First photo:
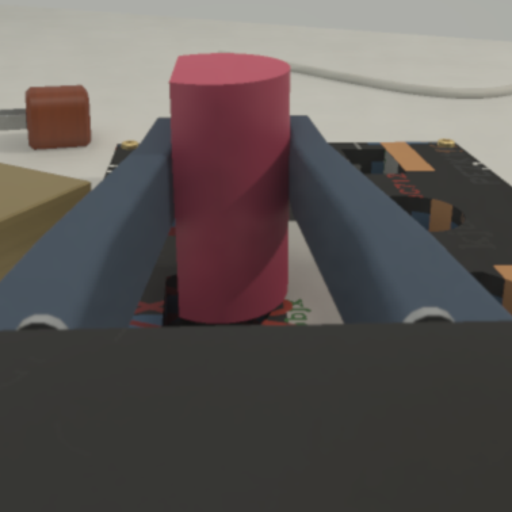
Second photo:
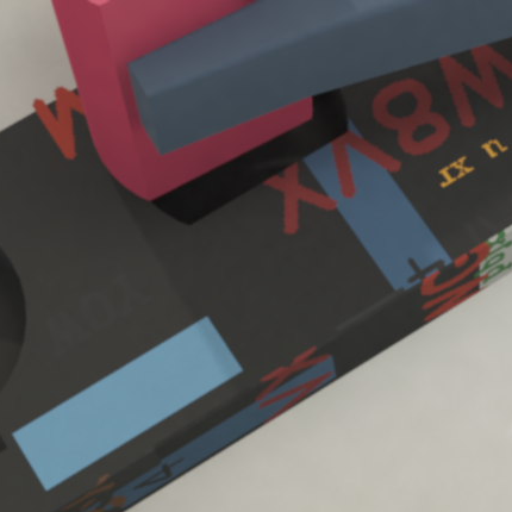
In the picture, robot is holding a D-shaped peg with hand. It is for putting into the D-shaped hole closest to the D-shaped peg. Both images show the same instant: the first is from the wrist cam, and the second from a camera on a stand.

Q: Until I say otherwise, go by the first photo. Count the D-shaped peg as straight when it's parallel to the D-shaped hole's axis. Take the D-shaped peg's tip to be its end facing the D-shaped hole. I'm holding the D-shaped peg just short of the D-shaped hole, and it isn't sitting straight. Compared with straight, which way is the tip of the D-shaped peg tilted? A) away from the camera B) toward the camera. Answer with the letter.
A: A
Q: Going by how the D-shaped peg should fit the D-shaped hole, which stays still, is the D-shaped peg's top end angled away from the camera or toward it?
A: The top end is angled 2 degrees toward the camera.
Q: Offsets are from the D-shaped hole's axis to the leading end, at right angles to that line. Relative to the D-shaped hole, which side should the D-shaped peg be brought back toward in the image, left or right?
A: Left
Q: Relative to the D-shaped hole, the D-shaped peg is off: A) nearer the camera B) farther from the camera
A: B
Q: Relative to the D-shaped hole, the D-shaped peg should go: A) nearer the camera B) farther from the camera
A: A
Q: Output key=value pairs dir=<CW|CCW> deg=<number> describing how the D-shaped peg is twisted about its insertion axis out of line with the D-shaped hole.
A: dir=CW deg=3
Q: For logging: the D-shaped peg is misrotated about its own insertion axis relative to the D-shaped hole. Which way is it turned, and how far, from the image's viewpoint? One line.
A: clockwise 3 degrees
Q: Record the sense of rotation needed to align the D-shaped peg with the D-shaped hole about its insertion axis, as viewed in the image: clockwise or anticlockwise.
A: anticlockwise
